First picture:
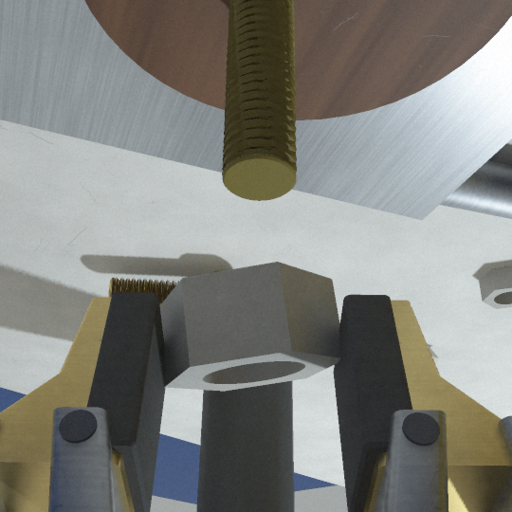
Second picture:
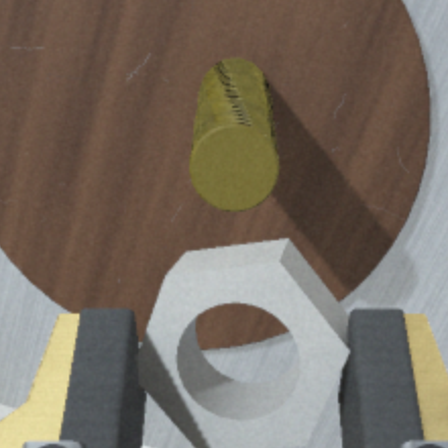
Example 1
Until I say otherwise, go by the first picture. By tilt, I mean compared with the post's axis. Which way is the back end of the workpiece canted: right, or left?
It's canted right.
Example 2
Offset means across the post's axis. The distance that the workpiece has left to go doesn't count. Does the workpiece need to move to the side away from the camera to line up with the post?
Yes
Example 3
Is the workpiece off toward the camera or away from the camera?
toward the camera
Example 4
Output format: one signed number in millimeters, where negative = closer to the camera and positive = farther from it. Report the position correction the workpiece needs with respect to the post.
13.4
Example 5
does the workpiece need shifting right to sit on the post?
yes
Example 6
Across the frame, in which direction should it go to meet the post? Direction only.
right
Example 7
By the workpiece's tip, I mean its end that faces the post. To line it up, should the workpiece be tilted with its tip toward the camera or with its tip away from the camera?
Tilt it 10° with its tip away from the camera.
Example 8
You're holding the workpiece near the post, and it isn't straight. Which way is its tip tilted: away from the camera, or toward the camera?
toward
